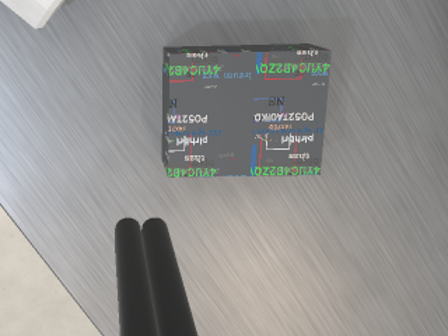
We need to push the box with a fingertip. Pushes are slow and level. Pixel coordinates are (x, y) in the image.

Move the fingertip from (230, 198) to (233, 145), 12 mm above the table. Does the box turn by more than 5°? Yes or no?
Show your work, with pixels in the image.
In the image, it goes mostly up.
The center of mass is at (239, 109).
The push's line passes through the center of mass.
Pushing up, through the center of mass, slides it with almost no turn.
Answer: No
